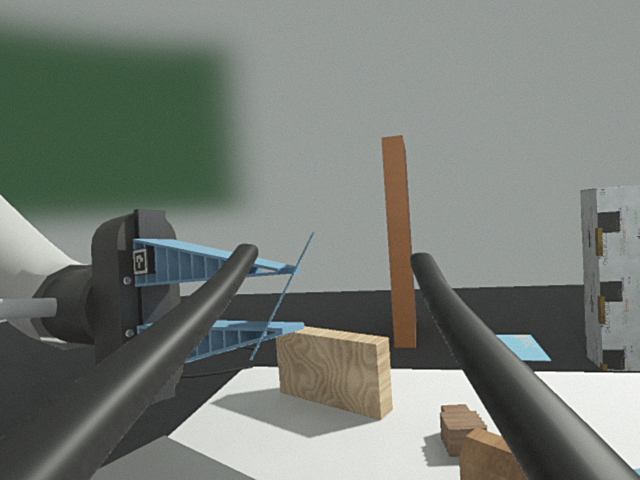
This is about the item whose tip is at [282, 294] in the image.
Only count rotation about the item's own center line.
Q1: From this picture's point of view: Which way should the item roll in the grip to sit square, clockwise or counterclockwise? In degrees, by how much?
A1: counterclockwise, 30.7 degrees
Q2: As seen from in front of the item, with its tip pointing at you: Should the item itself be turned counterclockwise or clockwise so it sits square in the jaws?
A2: counterclockwise
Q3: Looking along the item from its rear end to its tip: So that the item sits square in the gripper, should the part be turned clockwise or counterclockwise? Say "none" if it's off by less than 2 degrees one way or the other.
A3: clockwise
